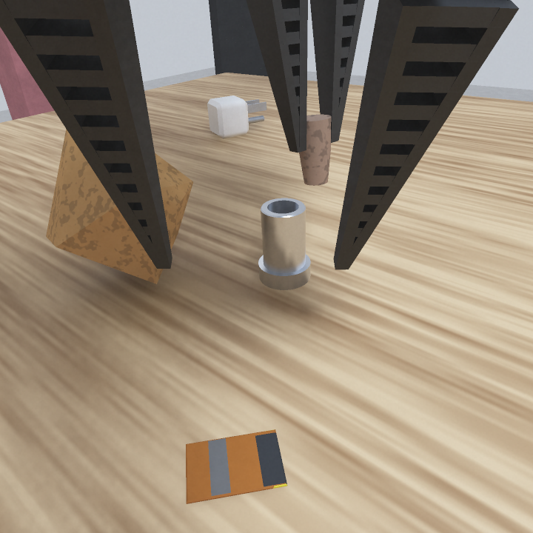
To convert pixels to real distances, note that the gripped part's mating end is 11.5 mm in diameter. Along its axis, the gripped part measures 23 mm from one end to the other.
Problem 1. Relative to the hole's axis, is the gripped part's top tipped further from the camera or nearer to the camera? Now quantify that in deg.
Further, 4°
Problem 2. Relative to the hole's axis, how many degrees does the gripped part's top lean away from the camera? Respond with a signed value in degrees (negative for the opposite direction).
+4
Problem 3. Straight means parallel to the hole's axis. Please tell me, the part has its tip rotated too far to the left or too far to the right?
Too far to the right.
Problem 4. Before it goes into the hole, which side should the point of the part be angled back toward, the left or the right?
It should be angled back toward the left.
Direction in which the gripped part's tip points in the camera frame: [0.09, 0.88, 0.47]
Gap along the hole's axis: 7 mm
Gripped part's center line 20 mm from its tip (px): (313, 127)
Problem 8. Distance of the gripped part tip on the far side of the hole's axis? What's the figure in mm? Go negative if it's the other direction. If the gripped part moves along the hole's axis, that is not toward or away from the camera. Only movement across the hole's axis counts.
+6
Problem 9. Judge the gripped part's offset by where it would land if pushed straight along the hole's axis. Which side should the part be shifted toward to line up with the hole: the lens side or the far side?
the lens side
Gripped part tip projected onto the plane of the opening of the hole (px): (315, 200)
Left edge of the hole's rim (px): (267, 207)
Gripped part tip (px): (316, 181)
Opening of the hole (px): (283, 206)
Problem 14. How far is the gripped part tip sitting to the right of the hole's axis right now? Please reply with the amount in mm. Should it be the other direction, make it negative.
+12
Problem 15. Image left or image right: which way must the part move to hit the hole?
Image left
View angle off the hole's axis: 65°
